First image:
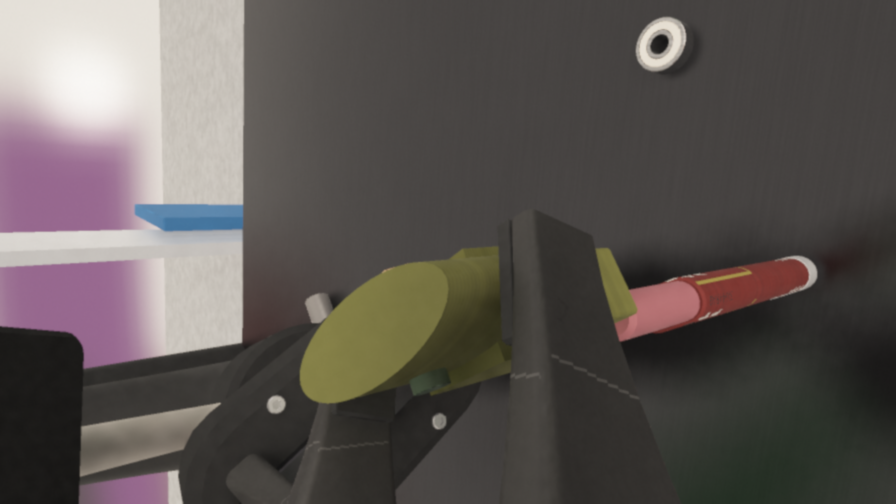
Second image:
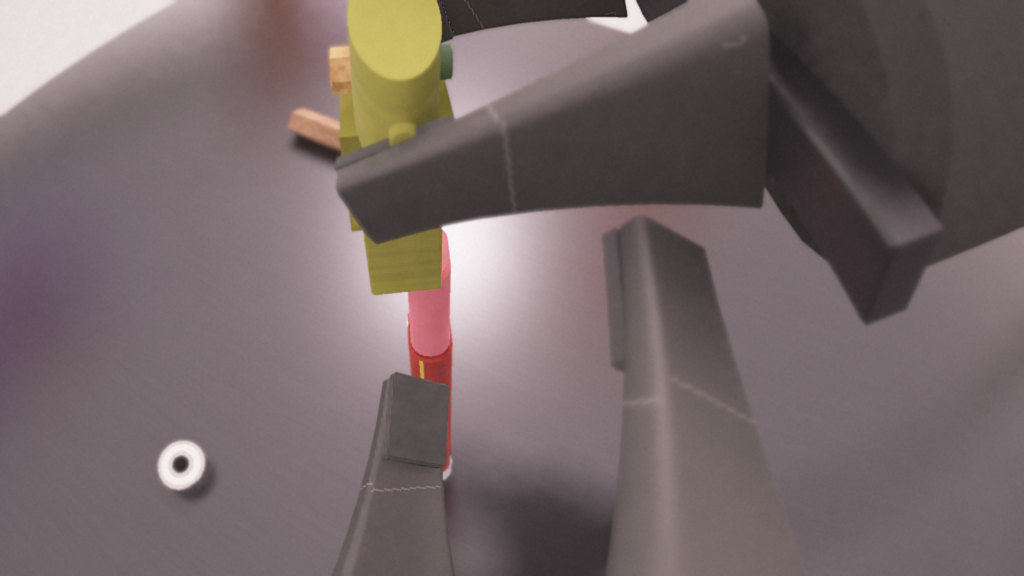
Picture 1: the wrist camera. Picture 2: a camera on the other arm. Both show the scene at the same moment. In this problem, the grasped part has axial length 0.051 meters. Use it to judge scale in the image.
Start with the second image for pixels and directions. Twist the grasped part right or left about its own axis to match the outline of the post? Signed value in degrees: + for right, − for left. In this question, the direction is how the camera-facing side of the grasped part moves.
-4
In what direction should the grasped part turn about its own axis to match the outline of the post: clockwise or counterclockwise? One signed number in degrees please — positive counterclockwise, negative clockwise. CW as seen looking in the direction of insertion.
-4
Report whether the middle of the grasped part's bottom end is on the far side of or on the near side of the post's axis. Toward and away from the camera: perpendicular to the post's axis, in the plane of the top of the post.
near side
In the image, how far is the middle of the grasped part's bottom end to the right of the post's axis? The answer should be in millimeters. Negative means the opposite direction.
-5
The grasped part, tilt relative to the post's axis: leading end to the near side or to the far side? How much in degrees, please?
0 deg
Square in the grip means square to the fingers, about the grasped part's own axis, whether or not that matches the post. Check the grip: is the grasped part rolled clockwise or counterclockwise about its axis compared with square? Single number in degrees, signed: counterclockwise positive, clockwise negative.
+3
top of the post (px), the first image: (596, 323)
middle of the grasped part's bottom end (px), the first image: (582, 300)
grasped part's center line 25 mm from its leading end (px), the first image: (493, 316)
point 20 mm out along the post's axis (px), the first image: (528, 339)
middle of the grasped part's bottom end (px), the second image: (401, 252)
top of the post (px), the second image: (427, 249)
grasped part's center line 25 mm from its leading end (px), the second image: (396, 151)
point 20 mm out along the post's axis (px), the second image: (426, 171)
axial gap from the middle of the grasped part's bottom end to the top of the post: 0 mm
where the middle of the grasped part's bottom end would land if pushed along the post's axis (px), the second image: (402, 253)
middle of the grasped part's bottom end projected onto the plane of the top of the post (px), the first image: (583, 299)
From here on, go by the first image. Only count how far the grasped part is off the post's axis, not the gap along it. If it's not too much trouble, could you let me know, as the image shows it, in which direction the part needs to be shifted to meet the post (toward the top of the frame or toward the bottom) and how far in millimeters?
Toward the bottom of the frame, 5 mm
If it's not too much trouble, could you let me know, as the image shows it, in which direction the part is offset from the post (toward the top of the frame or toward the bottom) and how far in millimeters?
Toward the top of the frame, 5 mm
